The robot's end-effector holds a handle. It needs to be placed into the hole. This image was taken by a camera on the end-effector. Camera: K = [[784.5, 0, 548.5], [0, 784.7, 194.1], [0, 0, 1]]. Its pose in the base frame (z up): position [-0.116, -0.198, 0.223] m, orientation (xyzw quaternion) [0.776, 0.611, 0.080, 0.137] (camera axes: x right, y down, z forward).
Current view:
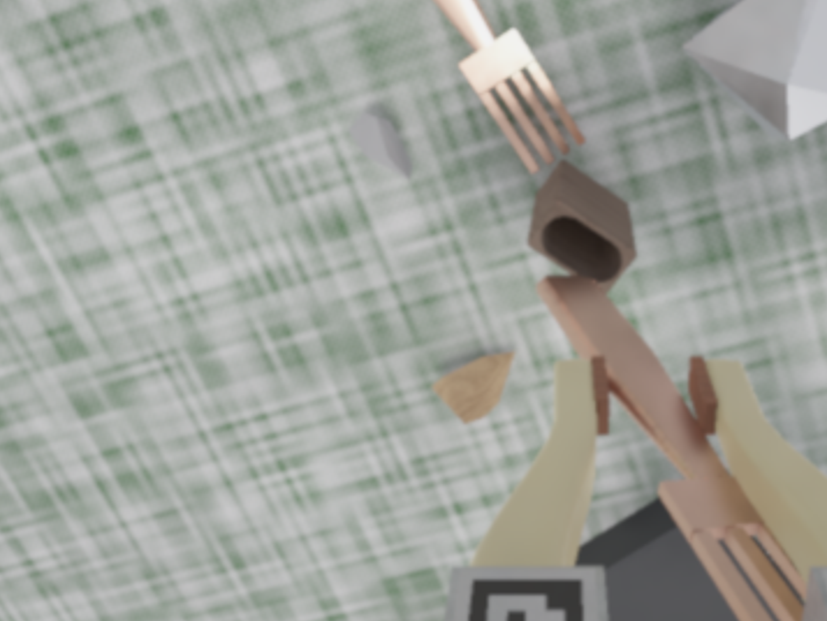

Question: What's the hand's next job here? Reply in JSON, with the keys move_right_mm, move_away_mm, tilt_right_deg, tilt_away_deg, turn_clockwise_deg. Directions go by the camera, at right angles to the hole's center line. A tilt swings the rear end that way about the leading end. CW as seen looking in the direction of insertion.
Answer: {"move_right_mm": 4.7, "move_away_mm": -1.2, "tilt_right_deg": -20, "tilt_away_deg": -2, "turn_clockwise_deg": 25}
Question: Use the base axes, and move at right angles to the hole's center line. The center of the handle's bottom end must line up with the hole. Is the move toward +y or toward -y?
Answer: +y
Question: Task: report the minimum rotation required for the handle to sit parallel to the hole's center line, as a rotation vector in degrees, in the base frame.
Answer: [19, -7, 0]
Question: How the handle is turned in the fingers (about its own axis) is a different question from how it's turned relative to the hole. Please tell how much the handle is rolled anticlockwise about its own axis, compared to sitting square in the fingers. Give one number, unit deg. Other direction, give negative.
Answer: -10
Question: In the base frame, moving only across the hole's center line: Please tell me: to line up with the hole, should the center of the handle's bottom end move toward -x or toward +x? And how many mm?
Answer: 0 mm
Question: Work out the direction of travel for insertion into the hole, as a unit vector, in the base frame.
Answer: [0.00, 0.00, -1.00]
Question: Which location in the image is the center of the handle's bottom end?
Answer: (561, 279)
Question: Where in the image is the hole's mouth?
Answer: (581, 249)
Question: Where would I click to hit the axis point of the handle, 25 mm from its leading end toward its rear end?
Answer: (600, 332)
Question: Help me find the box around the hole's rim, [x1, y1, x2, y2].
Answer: [540, 215, 622, 283]
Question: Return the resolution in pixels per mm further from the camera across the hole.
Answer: 3.7
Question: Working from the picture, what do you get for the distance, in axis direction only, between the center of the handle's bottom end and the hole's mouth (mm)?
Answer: 16
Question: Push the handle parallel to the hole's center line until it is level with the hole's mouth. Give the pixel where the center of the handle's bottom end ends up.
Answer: (562, 253)
